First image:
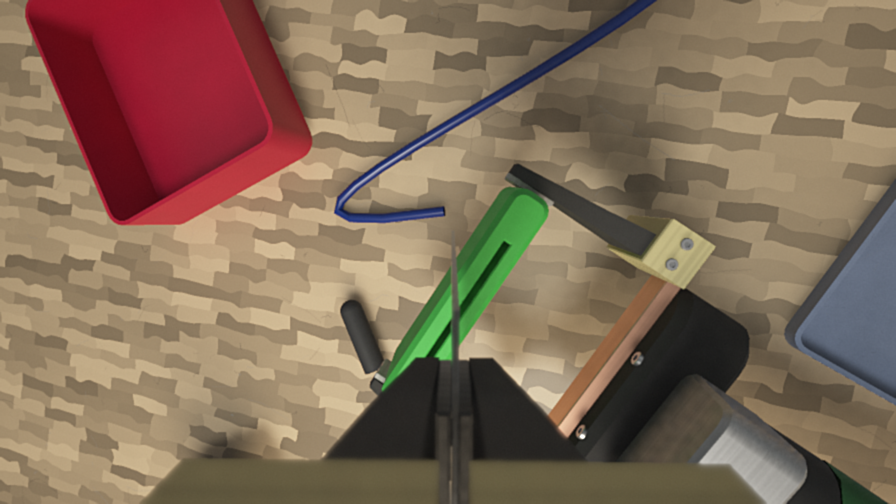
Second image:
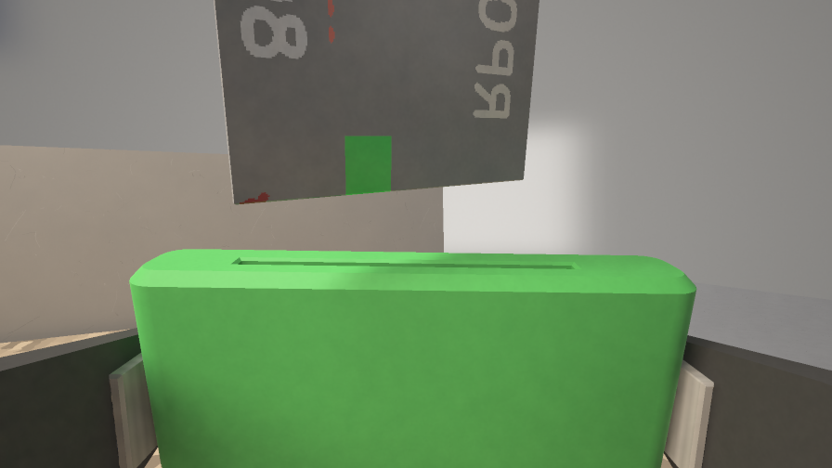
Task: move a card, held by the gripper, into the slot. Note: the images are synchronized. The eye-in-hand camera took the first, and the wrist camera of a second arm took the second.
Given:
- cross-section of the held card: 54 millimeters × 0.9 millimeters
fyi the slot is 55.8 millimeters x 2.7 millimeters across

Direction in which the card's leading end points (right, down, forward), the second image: [-0.02, 0.96, 0.27]
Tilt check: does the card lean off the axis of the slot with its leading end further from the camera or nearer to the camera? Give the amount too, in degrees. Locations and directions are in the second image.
0°
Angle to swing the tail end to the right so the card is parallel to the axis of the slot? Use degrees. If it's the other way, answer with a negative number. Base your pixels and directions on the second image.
0
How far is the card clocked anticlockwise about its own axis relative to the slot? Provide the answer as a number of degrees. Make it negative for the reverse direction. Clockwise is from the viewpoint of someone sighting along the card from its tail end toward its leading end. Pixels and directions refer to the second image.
+33
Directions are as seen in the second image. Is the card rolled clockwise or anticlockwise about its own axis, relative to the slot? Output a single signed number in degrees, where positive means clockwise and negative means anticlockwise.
-33
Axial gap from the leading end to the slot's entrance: 11.7 mm
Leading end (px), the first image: (452, 315)
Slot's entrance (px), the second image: (406, 263)
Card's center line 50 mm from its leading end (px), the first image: (453, 386)
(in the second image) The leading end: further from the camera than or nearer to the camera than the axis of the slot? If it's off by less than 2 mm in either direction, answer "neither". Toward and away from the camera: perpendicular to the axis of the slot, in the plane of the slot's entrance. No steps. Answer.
Further
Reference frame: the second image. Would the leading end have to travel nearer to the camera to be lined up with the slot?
Yes
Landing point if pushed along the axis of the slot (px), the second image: (406, 256)
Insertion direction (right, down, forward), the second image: [-0.02, 0.97, 0.26]
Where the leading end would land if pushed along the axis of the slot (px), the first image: (452, 304)
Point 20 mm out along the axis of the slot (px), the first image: (462, 329)
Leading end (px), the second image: (406, 189)
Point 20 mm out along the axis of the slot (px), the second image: (408, 139)
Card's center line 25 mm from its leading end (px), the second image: (409, 25)
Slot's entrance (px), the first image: (461, 310)
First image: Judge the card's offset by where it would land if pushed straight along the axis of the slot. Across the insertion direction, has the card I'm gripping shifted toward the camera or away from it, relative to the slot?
It has shifted toward the camera.
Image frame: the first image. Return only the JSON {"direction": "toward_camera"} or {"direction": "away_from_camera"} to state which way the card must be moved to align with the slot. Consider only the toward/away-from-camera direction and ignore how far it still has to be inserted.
{"direction": "away_from_camera"}
